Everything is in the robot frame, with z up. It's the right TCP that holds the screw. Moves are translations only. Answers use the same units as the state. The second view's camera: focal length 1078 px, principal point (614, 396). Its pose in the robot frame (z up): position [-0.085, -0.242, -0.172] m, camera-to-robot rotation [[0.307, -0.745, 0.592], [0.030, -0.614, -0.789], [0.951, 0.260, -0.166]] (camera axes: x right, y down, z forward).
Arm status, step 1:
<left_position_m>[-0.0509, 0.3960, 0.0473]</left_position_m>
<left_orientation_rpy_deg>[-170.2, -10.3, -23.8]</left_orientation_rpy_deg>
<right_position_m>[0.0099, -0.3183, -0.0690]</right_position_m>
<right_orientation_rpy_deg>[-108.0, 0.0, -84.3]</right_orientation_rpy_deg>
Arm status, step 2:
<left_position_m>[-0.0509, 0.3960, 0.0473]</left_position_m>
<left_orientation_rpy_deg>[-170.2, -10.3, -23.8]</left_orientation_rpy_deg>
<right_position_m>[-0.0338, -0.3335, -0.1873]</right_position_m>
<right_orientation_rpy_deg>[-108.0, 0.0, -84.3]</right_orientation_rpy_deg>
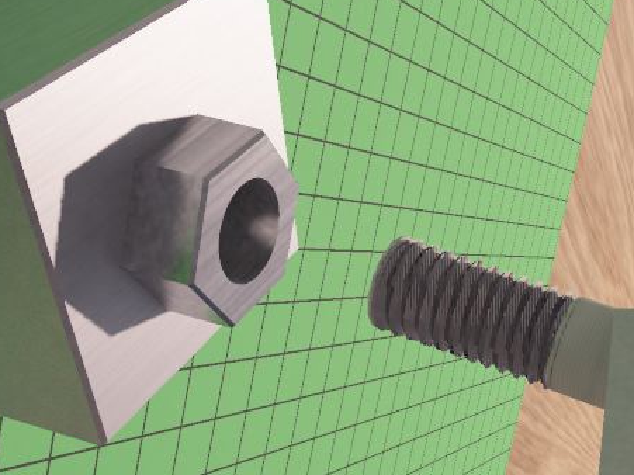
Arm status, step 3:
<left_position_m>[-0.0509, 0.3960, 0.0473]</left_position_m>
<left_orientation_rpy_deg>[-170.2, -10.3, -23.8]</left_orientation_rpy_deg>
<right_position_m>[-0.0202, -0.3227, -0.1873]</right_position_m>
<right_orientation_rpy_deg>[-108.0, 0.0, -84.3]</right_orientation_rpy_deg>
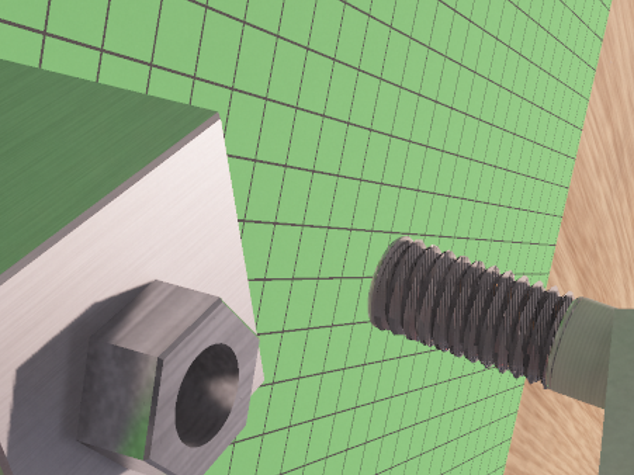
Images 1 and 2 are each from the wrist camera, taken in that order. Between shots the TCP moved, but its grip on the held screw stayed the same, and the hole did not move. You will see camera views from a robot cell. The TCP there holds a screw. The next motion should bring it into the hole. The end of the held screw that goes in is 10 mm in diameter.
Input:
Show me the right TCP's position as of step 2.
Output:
[-0.0338, -0.3335, -0.1873]
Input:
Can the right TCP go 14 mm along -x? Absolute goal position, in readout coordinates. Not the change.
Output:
[-0.0342, -0.3227, -0.1873]
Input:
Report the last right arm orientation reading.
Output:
[-108.0, 0.0, -84.3]
